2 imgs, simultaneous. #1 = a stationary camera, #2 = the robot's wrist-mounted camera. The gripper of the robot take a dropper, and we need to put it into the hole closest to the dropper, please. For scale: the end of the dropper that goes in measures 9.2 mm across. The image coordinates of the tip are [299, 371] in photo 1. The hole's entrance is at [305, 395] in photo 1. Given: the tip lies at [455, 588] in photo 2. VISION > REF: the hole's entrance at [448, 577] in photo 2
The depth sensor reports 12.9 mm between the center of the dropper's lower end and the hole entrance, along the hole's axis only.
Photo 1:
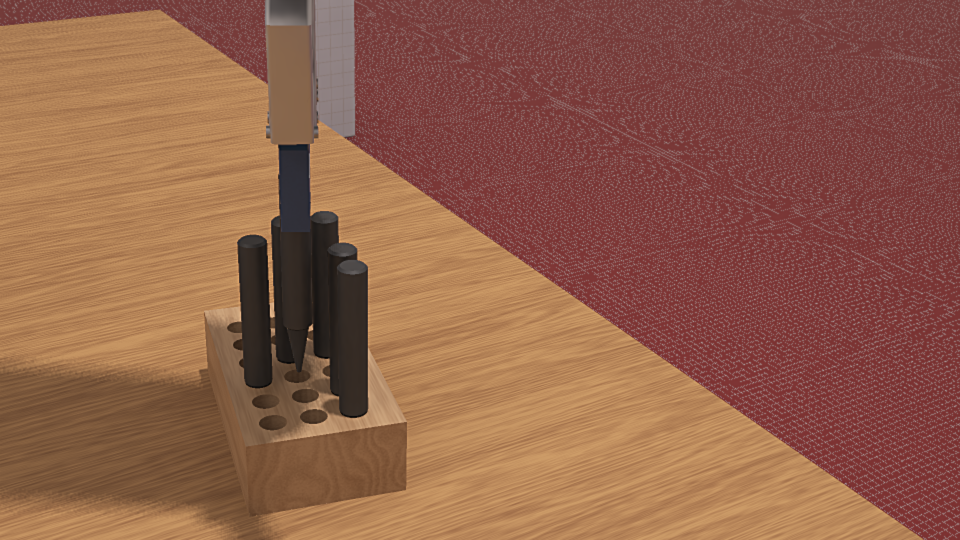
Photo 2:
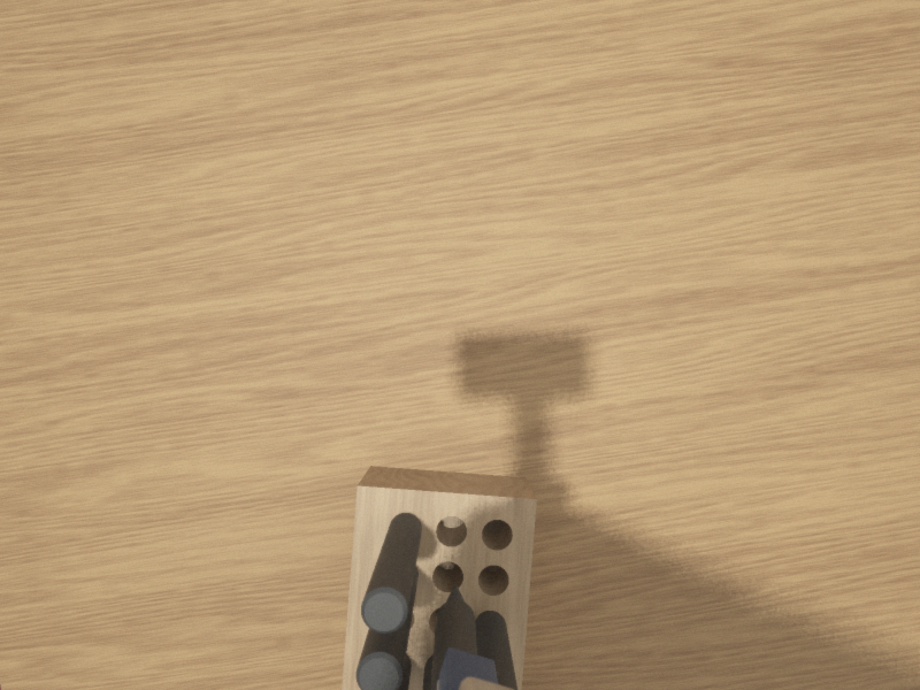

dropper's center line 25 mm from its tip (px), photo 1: [297, 316]
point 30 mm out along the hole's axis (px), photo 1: [303, 331]
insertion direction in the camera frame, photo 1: [-0.04, 0.90, 0.43]
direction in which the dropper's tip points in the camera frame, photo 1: [-0.04, 0.90, 0.44]
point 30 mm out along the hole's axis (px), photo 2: [446, 616]
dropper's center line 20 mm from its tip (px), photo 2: [455, 615]
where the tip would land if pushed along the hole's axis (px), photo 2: [455, 573]
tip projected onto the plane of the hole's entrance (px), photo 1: [299, 398]
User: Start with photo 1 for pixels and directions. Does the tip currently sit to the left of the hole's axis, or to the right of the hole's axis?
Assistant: left
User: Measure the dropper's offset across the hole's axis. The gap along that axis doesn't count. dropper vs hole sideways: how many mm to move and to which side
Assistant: 2.2 mm, right
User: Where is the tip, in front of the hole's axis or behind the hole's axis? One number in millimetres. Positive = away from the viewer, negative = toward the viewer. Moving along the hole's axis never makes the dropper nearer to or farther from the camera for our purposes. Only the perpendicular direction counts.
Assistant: -1.9
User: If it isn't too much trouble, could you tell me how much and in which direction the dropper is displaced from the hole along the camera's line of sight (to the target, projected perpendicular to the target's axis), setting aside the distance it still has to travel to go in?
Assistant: 1.9 mm toward the camera
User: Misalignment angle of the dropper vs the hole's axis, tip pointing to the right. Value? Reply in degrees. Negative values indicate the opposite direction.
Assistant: -0.2
